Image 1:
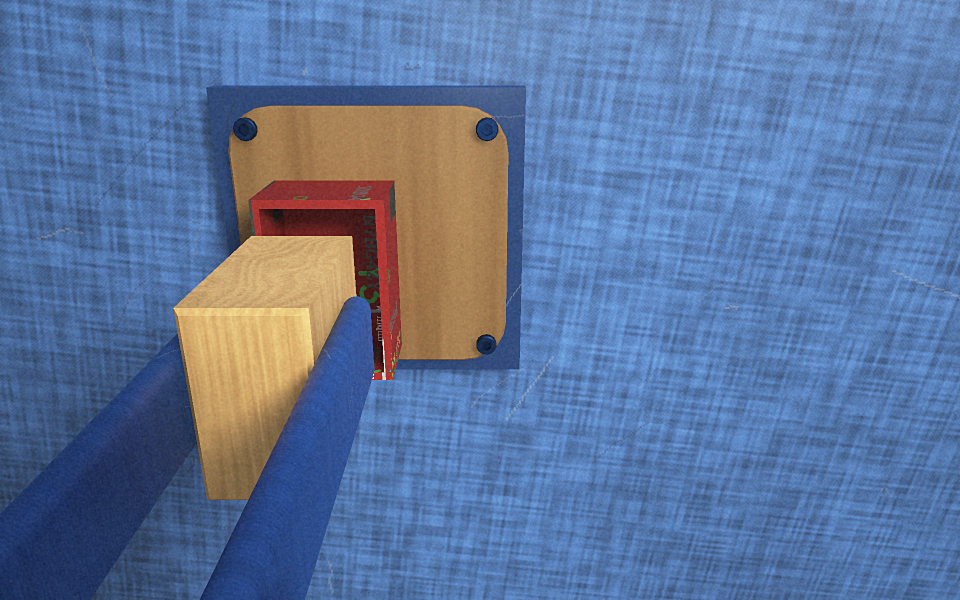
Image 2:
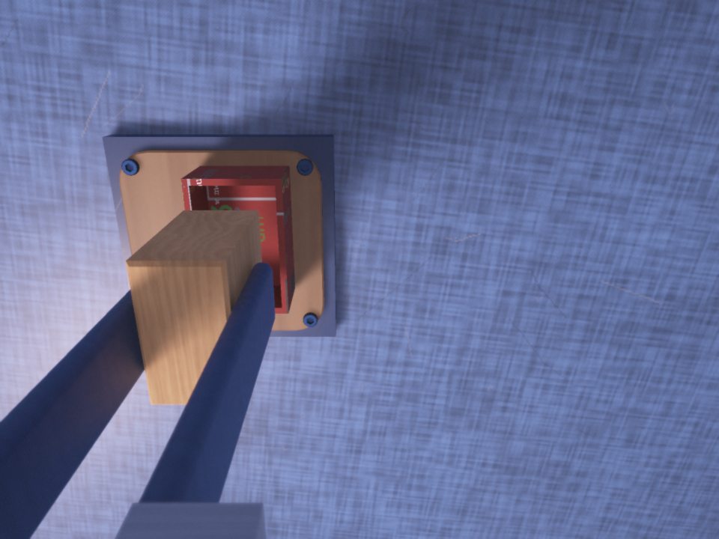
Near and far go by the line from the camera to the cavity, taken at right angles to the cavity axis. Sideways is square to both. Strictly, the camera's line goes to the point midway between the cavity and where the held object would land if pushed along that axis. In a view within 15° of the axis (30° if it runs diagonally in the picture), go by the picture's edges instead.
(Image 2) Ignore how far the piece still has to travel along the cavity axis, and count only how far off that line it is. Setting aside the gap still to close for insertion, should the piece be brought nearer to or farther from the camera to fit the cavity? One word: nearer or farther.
nearer
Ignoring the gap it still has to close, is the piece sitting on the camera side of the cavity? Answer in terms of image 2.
No
